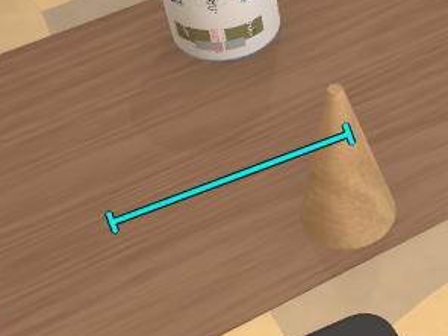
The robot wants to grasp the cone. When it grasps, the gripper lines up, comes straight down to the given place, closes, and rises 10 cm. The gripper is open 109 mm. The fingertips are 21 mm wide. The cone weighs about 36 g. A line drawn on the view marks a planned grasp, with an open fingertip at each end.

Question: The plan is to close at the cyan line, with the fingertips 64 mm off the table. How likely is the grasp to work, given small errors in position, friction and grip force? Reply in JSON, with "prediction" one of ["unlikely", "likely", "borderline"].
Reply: {"prediction": "unlikely"}
